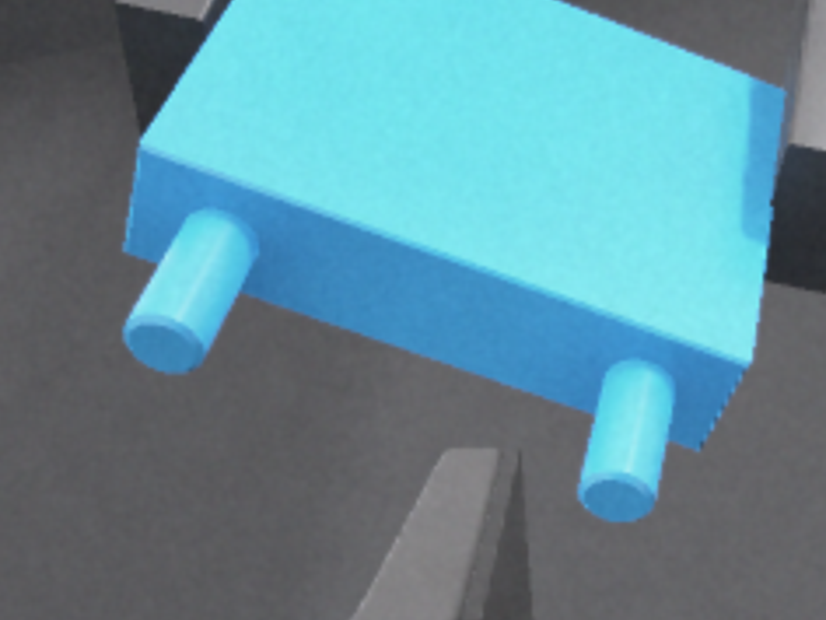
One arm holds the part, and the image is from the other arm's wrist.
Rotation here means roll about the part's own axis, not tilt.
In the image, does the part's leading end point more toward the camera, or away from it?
Toward
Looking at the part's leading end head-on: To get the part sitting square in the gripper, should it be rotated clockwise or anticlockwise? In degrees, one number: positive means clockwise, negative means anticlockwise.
-11
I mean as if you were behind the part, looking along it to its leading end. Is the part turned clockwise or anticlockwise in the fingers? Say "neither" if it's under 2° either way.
Anticlockwise
